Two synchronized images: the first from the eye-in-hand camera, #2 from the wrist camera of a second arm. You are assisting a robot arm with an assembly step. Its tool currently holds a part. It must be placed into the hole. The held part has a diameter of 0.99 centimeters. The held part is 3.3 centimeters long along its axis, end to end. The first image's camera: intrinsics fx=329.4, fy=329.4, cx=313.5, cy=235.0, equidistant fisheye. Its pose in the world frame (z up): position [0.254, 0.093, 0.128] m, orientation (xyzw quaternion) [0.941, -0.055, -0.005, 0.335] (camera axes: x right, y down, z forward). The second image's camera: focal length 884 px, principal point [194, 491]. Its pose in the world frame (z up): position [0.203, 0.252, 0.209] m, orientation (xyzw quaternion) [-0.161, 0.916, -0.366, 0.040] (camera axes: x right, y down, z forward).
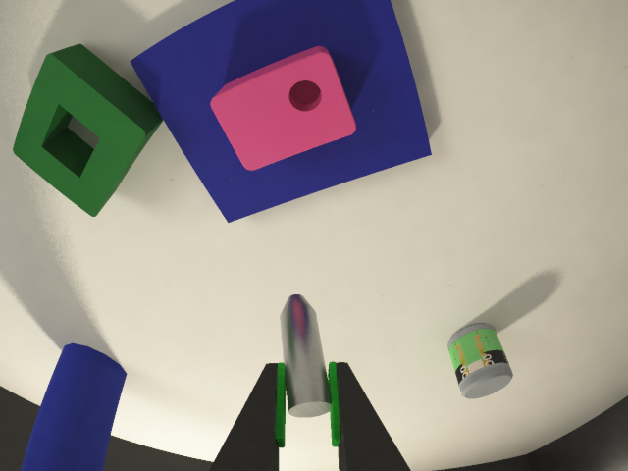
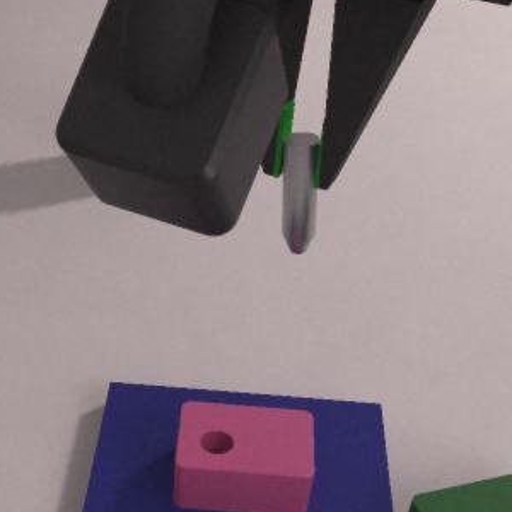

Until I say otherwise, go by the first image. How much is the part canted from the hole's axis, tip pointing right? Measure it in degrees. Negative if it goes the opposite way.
-6
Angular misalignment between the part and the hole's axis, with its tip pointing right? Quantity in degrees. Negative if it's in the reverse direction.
-6
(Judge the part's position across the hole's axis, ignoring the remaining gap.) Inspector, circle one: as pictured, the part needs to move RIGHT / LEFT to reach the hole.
Right
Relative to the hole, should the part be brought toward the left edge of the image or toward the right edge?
It should be brought toward the right edge.
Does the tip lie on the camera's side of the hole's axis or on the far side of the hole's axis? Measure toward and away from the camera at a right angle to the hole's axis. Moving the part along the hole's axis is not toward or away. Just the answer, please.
far side
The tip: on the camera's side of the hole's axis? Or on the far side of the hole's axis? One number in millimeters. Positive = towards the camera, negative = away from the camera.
-44.5
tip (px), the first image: [296, 299]
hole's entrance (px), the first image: [305, 96]
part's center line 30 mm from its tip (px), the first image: [309, 399]
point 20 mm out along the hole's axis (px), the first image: [305, 115]
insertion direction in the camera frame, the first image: [-0.03, -0.63, 0.78]
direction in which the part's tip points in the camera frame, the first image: [-0.13, -0.63, 0.77]
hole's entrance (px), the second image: [216, 442]
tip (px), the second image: [298, 249]
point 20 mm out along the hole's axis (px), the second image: [221, 390]
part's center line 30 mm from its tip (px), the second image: [301, 149]
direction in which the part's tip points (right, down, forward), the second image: [0.05, 0.72, 0.70]
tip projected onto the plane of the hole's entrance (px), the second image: [281, 363]
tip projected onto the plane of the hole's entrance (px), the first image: [297, 212]
